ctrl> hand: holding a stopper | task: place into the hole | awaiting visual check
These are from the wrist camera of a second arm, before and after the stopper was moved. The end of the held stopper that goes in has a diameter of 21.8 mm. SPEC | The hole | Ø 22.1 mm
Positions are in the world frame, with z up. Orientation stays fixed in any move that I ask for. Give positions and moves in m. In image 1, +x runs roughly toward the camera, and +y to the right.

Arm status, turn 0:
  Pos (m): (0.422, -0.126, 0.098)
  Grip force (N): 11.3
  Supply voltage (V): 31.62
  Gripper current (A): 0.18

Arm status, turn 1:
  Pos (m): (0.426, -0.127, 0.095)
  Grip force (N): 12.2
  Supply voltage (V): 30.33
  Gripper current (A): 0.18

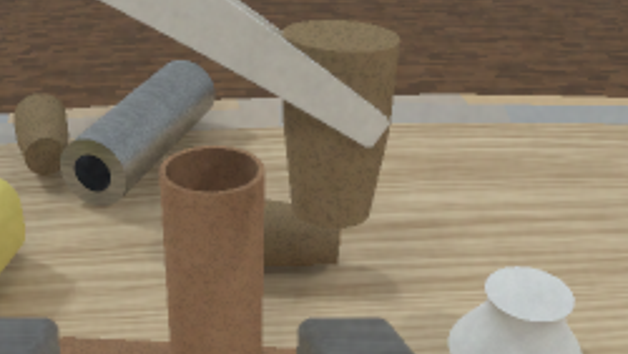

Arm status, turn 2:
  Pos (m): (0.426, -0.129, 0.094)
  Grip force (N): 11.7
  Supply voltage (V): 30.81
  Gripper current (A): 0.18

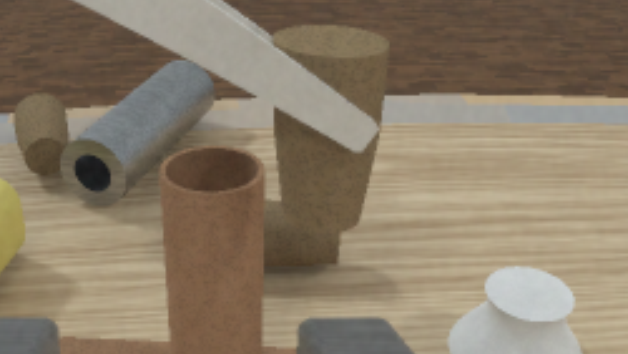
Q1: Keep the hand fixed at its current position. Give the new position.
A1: (0.426, -0.129, 0.094)

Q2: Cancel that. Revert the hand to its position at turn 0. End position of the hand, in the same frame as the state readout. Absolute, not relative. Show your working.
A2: Now at (0.426, -0.129, 0.094)
Move by (-0.004, 0.003, 0.004)
x: 0.426 - 0.004 = 0.422
y: -0.129 + 0.003 = -0.126
z: 0.094 + 0.004 = 0.098
=> (0.422, -0.126, 0.098)
